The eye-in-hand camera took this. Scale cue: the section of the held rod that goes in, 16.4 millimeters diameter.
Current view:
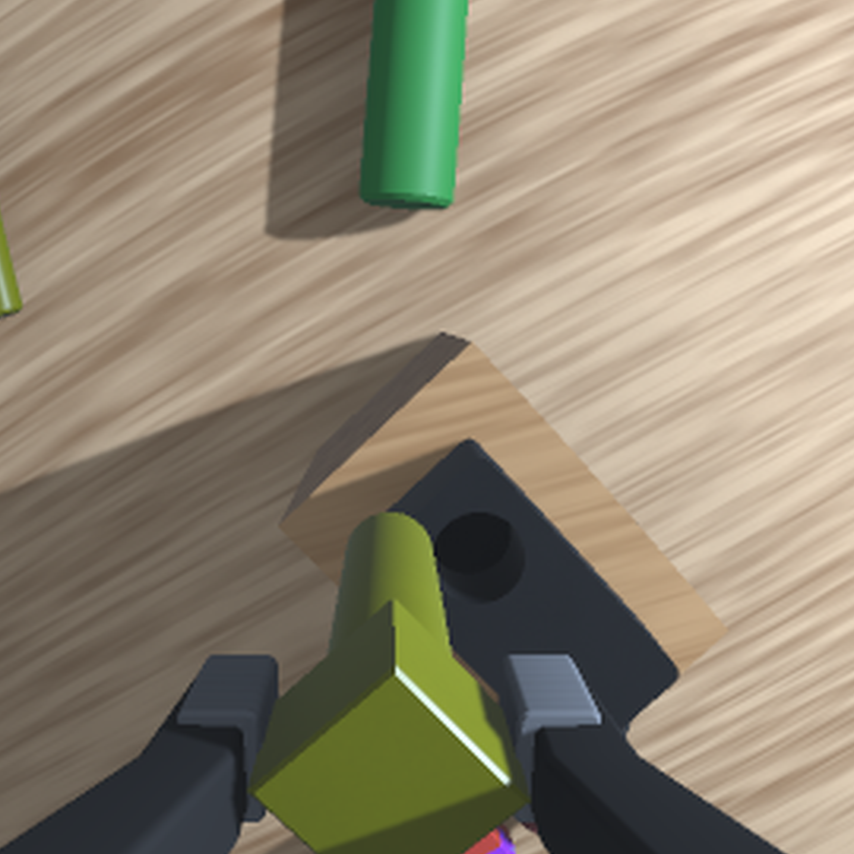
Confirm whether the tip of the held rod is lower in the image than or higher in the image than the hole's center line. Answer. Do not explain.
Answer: Higher

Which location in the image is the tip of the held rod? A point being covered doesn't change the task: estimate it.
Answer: (389, 553)

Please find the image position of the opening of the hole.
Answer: (478, 558)

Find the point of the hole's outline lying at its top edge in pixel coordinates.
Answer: (479, 512)

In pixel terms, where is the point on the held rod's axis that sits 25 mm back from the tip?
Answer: (389, 590)

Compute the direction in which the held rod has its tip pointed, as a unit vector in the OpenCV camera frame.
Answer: [0.00, -0.25, 0.97]

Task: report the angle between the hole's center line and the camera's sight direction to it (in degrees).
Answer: 15

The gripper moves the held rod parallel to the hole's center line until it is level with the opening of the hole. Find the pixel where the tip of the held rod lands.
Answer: (389, 544)

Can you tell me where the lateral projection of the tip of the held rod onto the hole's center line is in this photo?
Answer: (481, 568)
